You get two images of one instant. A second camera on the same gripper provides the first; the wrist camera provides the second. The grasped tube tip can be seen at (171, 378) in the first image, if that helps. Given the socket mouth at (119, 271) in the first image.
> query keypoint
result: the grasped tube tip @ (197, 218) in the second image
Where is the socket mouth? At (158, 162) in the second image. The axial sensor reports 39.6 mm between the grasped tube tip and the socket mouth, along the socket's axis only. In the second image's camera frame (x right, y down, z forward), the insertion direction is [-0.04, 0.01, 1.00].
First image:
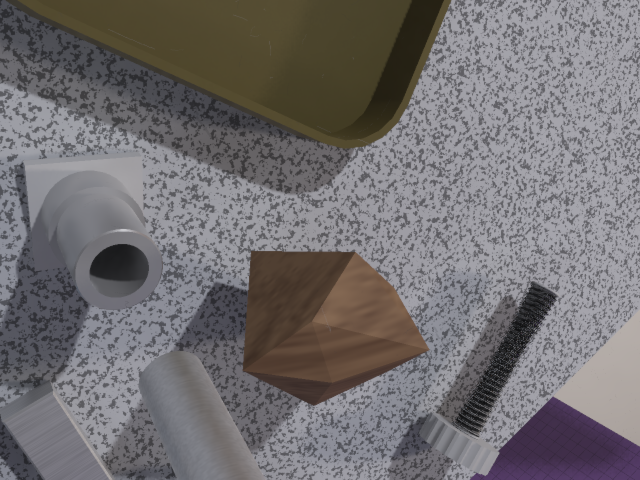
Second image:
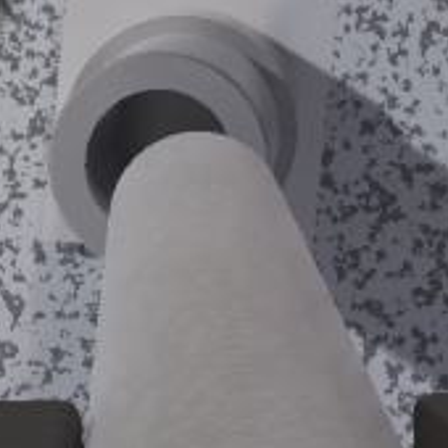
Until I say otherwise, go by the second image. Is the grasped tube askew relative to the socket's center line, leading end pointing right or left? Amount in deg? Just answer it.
6° left
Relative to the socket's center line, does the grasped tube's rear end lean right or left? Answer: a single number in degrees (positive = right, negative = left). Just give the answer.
+6
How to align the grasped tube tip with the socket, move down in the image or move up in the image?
down
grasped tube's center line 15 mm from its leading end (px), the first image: (194, 425)
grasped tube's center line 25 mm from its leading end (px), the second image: (207, 276)
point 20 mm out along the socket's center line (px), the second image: (137, 192)
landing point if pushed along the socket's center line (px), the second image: (227, 154)
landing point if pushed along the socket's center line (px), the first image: (127, 293)
